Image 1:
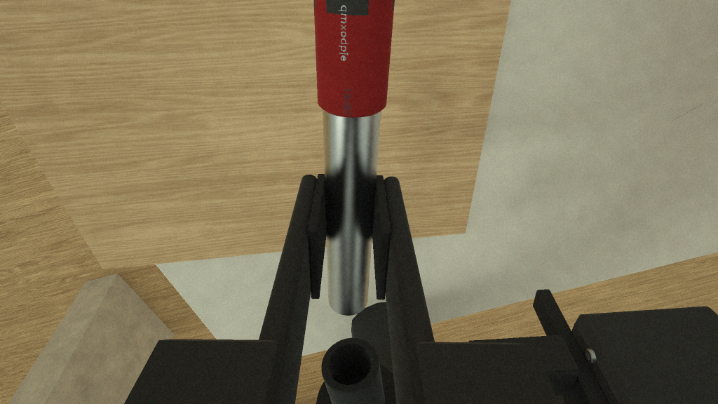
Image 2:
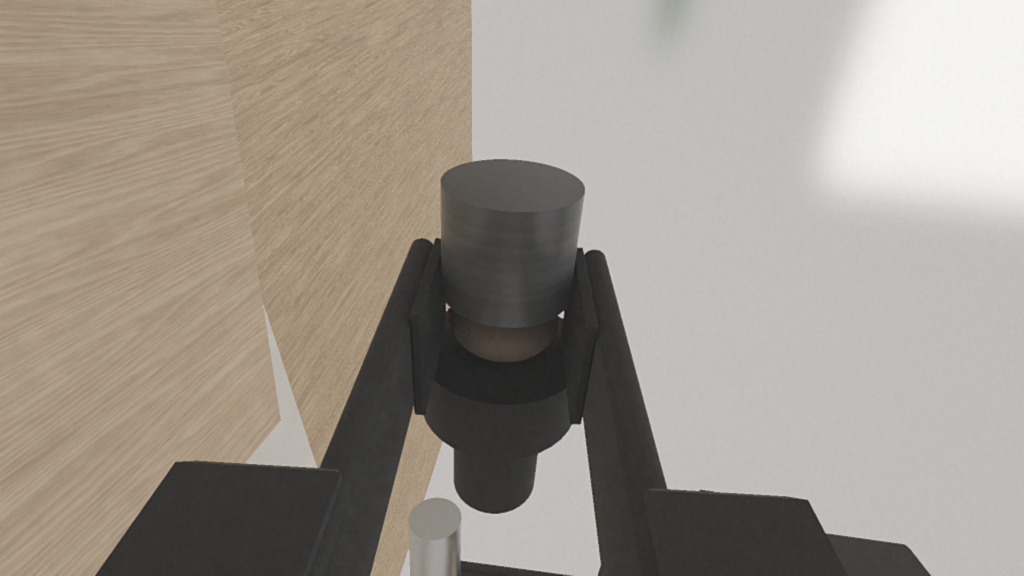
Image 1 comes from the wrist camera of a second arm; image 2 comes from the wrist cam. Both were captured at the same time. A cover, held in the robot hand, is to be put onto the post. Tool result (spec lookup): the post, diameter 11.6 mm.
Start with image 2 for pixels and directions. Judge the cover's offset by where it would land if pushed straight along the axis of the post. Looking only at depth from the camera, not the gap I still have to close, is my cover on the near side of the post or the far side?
It's on the near side.
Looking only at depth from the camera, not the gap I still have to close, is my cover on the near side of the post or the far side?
It's on the near side.
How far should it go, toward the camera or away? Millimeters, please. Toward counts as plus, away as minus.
-2.1 mm
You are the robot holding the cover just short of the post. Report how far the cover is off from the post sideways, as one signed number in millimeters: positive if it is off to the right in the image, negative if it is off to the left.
+12.4 mm
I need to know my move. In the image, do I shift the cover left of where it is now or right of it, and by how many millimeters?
Left of it, 12.4 mm
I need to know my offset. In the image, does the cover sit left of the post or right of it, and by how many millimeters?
Right of it, 12.4 mm
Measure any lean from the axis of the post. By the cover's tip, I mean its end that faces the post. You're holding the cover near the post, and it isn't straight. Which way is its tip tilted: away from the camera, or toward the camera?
away
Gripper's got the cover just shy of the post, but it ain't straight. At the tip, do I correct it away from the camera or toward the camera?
Toward
